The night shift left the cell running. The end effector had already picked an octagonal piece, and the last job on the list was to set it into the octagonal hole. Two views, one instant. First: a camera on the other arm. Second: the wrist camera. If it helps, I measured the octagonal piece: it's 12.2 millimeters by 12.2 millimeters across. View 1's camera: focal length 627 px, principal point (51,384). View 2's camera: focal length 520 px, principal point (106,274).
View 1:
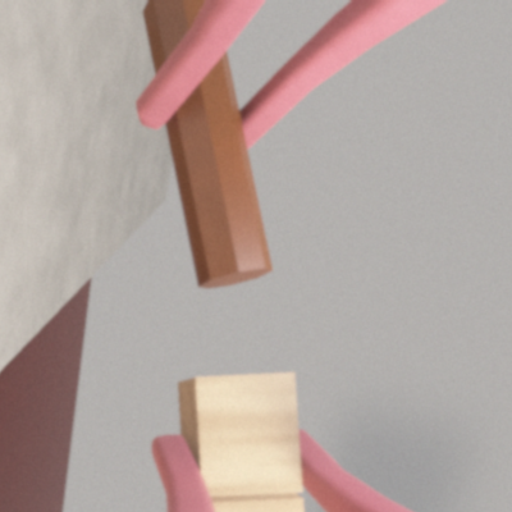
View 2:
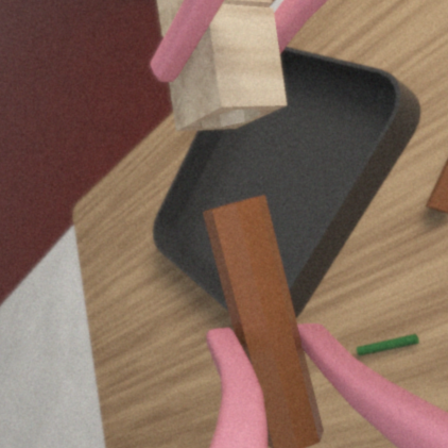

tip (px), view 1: (235,278)
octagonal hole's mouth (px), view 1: (231,377)
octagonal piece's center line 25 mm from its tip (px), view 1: (207,145)
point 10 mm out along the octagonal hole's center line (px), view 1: (228,321)
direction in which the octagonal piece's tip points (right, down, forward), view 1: [0.18, 0.98, -0.05]
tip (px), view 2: (233,203)
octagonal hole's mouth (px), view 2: (229,118)
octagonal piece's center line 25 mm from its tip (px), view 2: (262,316)
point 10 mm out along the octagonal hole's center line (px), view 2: (236,166)
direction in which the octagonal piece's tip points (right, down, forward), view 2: [-0.27, -0.96, -0.09]
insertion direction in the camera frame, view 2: [-0.15, -0.99, -0.03]
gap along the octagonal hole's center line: 0.0178 m
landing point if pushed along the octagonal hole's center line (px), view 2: (221,119)
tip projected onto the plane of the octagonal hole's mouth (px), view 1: (241,377)
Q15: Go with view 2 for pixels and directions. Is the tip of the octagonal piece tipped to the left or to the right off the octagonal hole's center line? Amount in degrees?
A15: 6° left
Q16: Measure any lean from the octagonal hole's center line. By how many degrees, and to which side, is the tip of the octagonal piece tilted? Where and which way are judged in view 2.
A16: 6° to the left
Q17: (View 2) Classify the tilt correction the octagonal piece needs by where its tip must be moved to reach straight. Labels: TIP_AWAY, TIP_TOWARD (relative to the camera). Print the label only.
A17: TIP_AWAY
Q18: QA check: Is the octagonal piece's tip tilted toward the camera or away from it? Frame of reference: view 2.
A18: The tip is tilted 5° toward the camera.
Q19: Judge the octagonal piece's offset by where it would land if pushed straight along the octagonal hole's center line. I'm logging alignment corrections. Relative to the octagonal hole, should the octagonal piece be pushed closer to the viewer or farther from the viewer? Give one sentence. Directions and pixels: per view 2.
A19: It should be pushed farther from the viewer.
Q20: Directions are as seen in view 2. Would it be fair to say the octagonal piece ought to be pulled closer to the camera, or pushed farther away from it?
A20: pushed
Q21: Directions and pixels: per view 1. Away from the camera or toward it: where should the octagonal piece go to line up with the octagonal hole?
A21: Toward it
